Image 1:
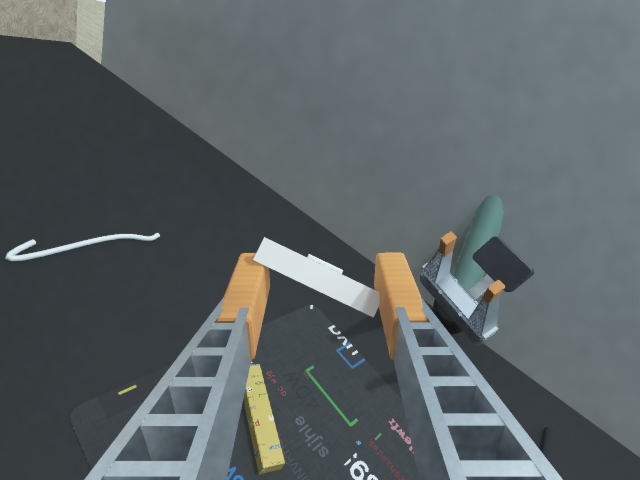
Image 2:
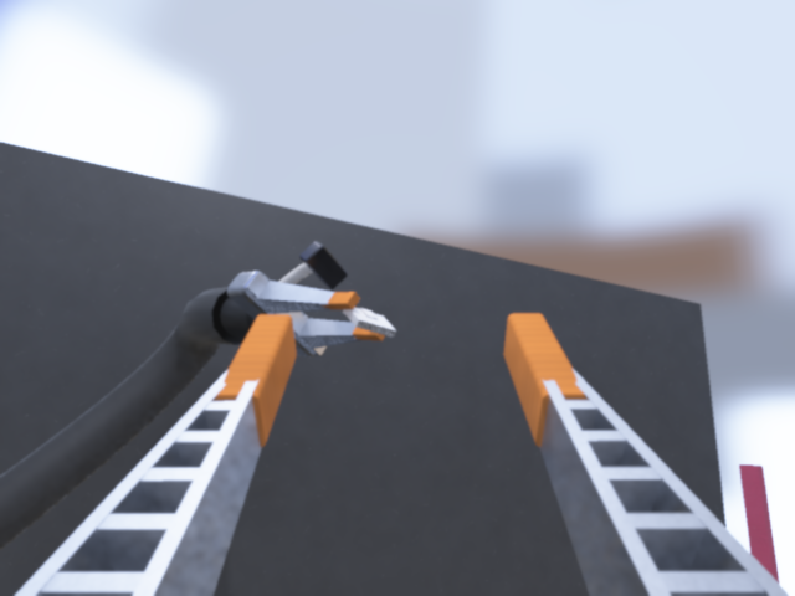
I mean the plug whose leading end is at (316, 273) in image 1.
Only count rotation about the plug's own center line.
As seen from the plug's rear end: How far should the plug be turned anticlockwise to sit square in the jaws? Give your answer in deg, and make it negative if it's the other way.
26

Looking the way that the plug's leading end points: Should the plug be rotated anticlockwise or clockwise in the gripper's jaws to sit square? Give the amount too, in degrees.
Anticlockwise, 26 deg

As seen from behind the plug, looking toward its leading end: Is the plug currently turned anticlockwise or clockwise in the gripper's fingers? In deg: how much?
Clockwise, 26 deg
